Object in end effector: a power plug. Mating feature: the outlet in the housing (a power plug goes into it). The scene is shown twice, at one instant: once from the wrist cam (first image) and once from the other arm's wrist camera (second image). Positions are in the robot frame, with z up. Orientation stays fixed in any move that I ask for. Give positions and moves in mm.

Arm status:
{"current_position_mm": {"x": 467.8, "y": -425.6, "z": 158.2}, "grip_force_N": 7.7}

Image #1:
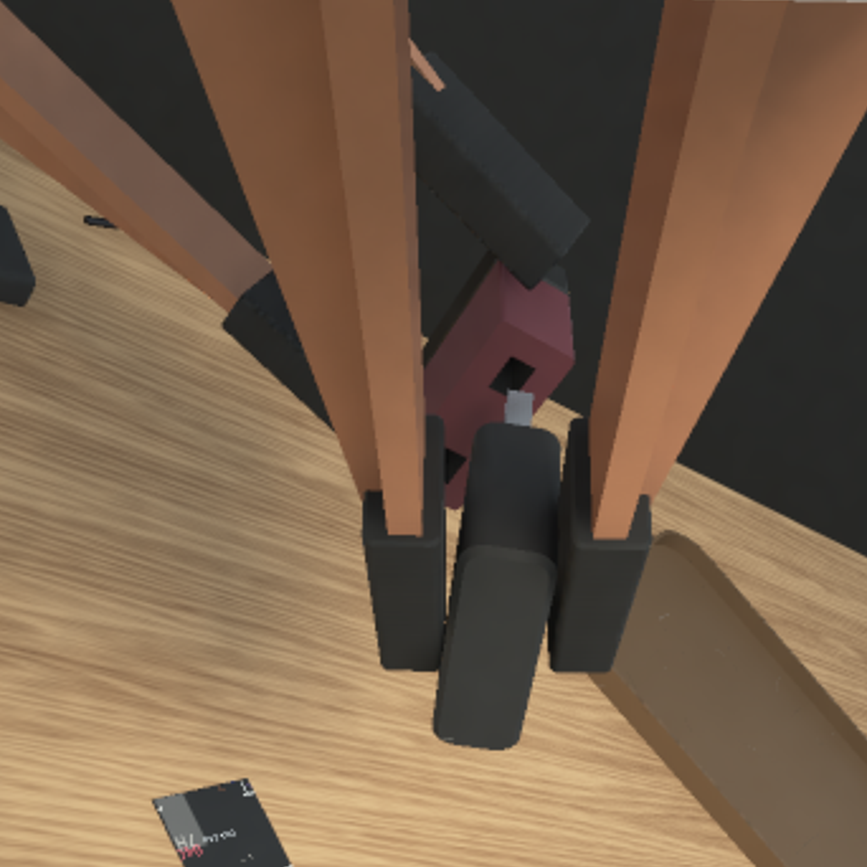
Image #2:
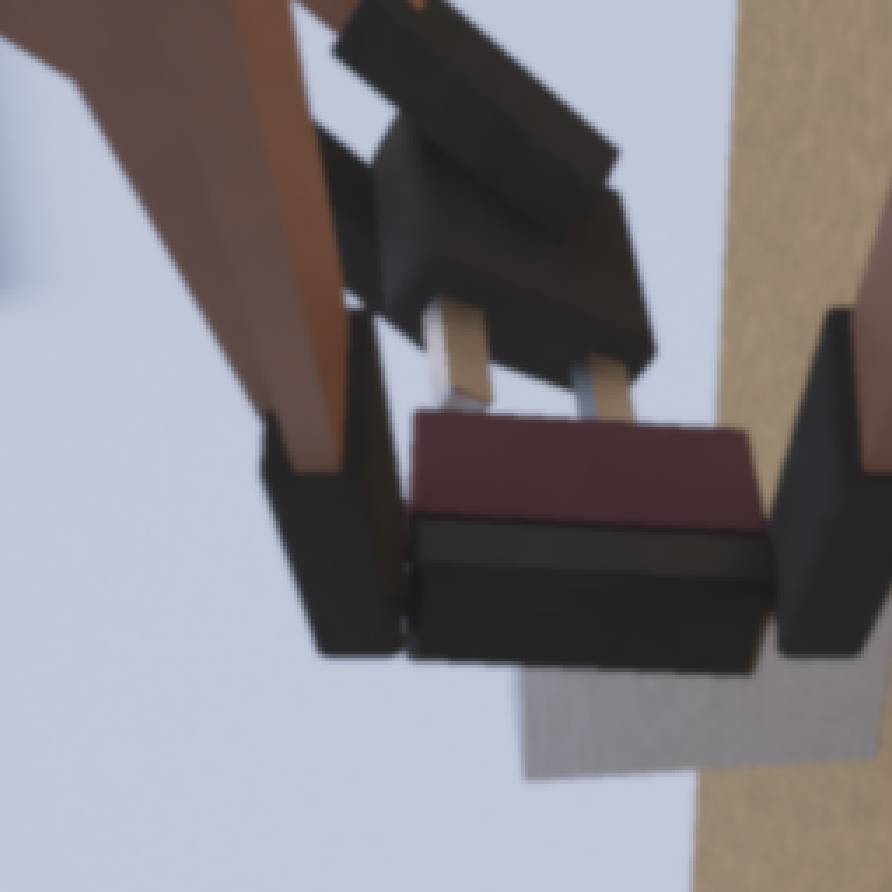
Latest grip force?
7.7 N
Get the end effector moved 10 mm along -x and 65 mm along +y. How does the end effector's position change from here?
{"x": -10.0, "y": 65.0, "z": 0.0}
